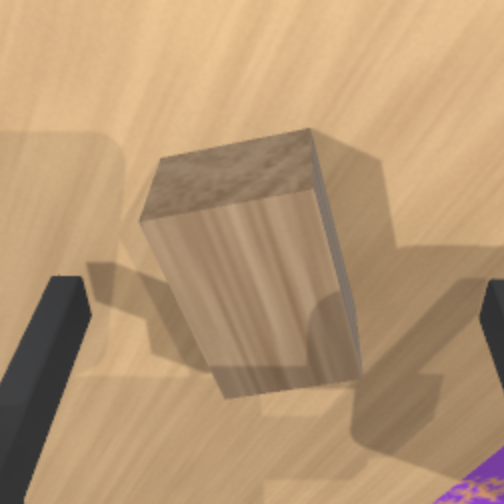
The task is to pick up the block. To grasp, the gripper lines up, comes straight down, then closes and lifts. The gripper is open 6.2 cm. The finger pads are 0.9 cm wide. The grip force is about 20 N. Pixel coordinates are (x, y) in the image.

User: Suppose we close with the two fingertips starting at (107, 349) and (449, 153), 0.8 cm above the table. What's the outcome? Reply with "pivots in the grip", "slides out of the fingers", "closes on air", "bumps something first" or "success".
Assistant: success
